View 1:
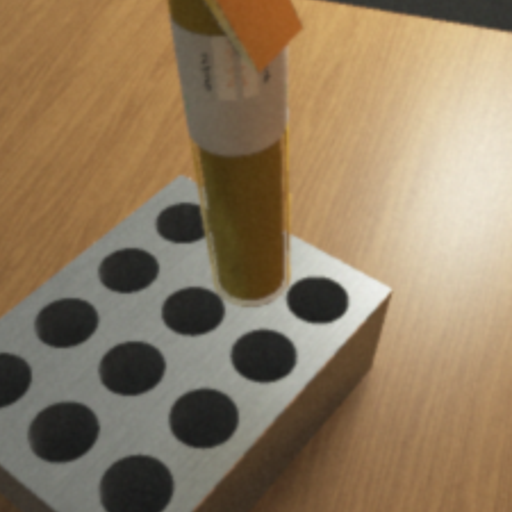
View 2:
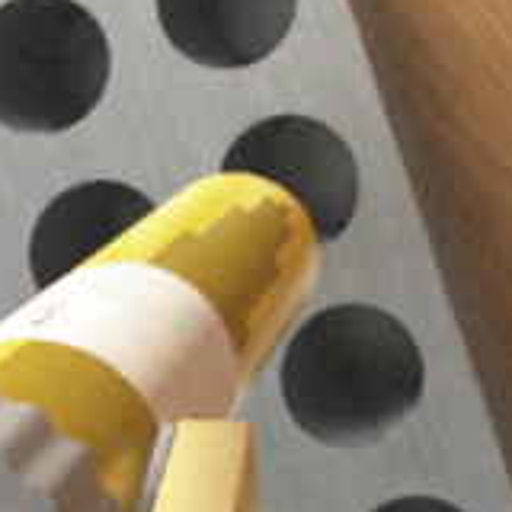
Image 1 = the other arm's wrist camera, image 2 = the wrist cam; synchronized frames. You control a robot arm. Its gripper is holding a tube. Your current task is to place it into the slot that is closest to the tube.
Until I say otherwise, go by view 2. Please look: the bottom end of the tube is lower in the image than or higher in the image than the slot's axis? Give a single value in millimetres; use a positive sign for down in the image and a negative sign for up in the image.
5.9
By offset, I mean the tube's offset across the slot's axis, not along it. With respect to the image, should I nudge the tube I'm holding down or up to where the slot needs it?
up
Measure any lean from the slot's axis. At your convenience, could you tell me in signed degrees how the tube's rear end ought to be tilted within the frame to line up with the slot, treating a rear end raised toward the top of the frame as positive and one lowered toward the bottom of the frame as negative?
+5°
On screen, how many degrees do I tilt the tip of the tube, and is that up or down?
5°, down
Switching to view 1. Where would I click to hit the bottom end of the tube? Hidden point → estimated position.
x=251, y=278
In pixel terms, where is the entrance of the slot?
x=263, y=355
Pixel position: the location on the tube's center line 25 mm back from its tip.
x=246, y=219
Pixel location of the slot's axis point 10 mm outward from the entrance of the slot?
x=264, y=338
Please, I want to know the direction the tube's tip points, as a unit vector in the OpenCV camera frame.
[0.08, 0.50, 0.86]
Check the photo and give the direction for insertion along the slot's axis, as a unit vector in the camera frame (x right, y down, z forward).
[0.01, 0.53, 0.85]
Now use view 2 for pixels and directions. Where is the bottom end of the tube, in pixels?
x=236, y=256
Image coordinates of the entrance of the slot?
x=288, y=185
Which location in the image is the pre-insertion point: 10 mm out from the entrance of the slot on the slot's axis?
x=278, y=191
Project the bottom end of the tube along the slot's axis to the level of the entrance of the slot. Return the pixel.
x=289, y=220
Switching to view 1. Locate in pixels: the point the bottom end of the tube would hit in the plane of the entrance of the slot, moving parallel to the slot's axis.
x=250, y=362
